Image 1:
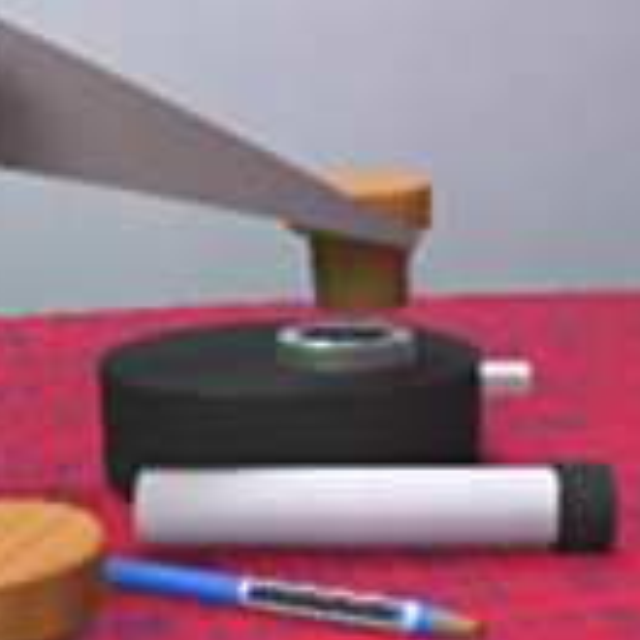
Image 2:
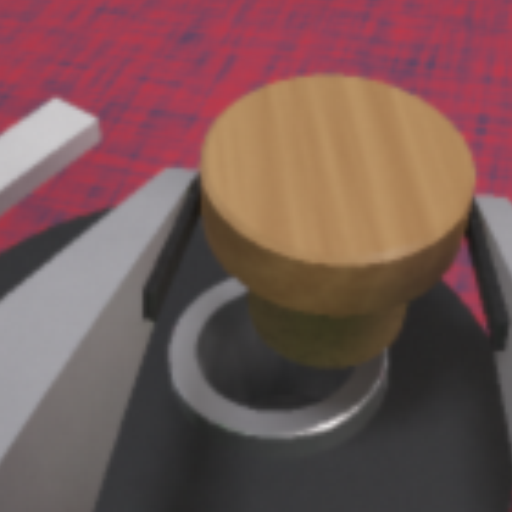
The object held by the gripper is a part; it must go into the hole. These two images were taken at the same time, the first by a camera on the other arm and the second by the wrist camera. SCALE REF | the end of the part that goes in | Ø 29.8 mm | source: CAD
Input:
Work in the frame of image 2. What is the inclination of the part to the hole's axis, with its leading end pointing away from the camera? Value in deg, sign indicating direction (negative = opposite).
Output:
3.8
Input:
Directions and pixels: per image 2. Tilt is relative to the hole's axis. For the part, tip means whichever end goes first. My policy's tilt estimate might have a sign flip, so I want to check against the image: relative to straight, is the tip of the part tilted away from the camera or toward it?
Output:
The tip is tilted away from the camera.
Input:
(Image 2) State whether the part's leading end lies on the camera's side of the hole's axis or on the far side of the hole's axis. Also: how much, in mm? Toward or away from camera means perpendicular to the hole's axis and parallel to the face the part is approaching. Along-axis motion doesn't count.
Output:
far side, 0.3 mm
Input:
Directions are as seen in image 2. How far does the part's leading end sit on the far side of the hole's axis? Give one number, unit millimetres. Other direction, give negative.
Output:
0.3
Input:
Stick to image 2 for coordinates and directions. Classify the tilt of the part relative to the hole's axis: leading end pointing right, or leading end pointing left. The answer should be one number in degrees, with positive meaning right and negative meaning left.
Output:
-4.2
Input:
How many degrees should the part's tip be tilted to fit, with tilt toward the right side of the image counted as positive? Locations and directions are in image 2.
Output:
4.2°
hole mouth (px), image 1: (344, 333)
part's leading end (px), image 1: (361, 303)
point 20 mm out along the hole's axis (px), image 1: (343, 267)
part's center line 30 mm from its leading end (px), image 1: (358, 202)
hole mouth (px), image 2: (277, 346)
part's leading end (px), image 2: (326, 305)
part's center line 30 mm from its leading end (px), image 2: (336, 184)
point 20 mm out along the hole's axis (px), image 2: (269, 270)
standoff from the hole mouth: 10.2 mm
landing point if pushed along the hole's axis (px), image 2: (328, 341)
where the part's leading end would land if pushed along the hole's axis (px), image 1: (361, 338)
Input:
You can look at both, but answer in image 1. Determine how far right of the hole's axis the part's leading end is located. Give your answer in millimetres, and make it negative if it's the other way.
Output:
5.2
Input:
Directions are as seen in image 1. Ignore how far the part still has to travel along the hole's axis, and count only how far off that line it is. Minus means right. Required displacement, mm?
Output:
5.2 mm
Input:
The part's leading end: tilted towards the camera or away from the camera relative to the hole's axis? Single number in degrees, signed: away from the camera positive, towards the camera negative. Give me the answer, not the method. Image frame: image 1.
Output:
5.6
